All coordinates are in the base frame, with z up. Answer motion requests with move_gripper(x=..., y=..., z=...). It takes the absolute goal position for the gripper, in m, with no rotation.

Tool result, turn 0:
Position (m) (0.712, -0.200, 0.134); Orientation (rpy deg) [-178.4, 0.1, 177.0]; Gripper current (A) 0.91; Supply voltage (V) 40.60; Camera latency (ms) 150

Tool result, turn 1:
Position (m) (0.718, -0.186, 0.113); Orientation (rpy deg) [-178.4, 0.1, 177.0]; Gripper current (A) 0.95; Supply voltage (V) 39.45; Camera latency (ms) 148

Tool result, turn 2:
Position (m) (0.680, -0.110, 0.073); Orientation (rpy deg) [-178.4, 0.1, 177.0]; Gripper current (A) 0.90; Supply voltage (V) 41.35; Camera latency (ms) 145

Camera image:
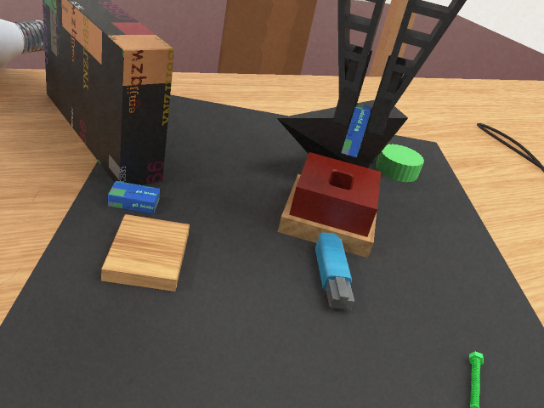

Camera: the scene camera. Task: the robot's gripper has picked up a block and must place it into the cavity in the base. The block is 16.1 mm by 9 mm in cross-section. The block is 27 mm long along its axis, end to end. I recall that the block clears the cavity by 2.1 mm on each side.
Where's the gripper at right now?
(0.680, -0.110, 0.073)
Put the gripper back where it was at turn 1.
move_gripper(x=0.718, y=-0.186, z=0.113)
